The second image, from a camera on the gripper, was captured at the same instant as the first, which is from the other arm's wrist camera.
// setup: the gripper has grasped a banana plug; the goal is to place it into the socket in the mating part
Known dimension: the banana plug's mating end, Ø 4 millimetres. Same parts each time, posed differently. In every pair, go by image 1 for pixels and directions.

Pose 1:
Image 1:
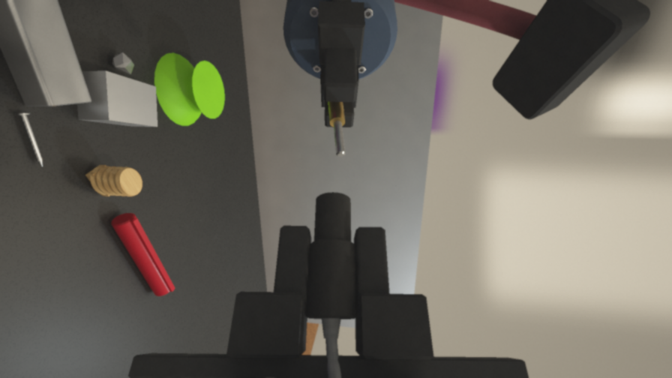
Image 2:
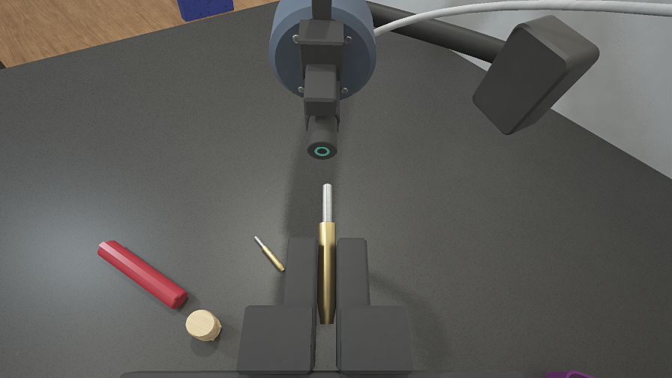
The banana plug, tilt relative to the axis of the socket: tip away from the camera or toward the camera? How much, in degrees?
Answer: away, 1°

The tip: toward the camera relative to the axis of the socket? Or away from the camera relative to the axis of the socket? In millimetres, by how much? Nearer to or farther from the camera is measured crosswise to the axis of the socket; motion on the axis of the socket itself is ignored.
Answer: toward, 2.8 mm

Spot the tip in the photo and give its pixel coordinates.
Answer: (340, 155)

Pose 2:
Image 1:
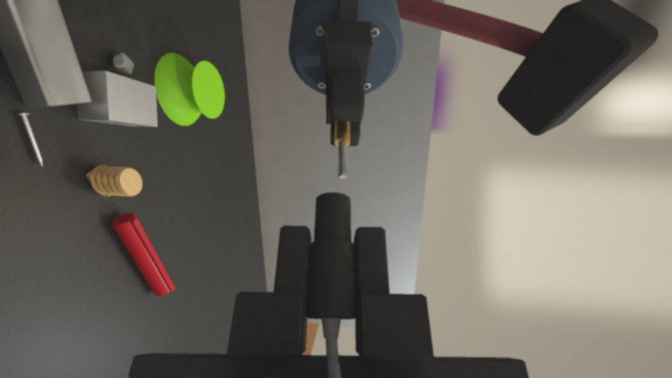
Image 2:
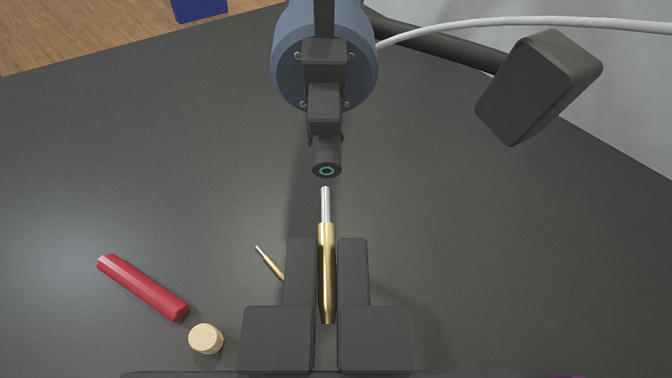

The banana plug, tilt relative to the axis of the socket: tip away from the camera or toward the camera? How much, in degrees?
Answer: away, 1°

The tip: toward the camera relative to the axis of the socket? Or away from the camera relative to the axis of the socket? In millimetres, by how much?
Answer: away, 0.8 mm

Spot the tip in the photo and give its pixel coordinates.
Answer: (342, 177)

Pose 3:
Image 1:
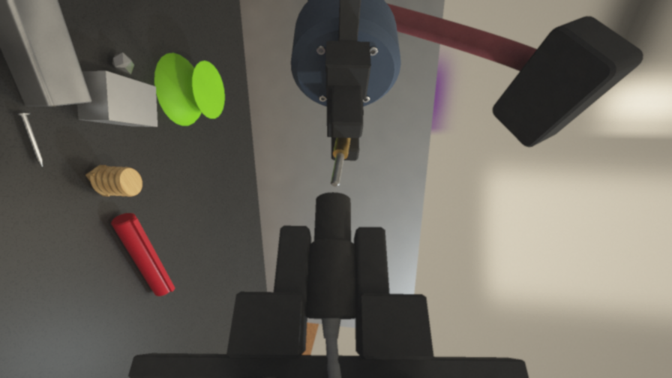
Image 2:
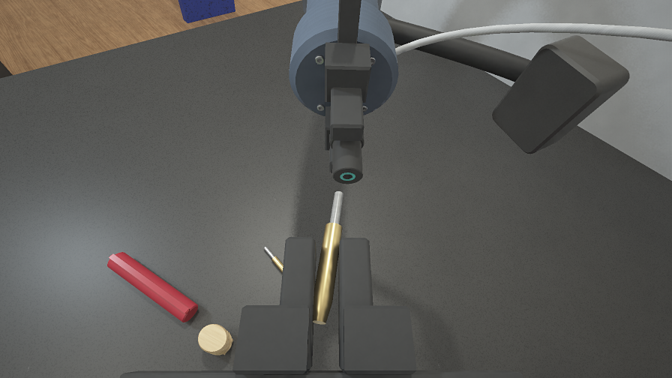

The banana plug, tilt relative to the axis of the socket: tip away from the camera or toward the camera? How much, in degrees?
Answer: toward, 8°

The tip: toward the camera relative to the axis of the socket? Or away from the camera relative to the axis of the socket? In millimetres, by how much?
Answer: away, 4.1 mm

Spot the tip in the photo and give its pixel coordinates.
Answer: (334, 184)

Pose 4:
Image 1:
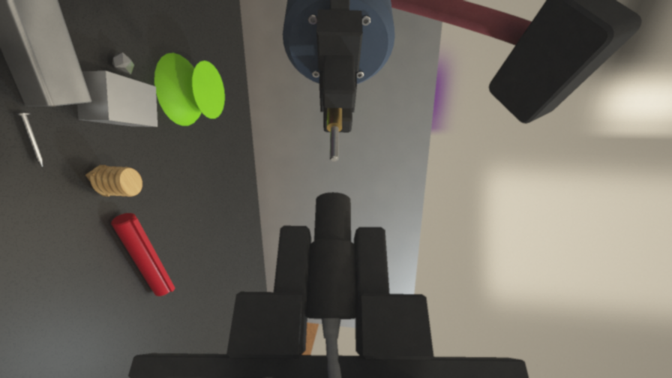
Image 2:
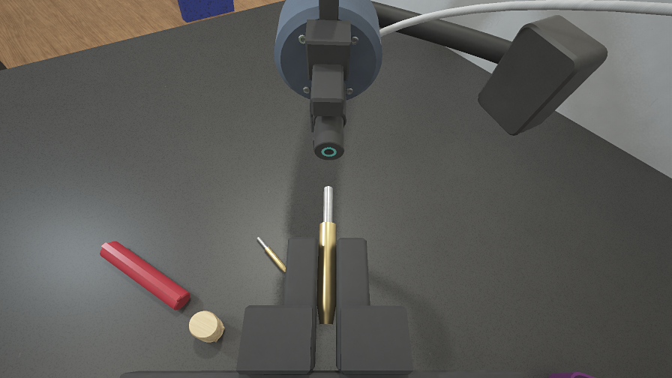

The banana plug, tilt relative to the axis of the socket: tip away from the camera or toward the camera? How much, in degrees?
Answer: 0°

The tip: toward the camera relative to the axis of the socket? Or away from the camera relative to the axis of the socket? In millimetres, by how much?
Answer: 0.0 mm

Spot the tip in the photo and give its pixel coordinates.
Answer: (334, 159)
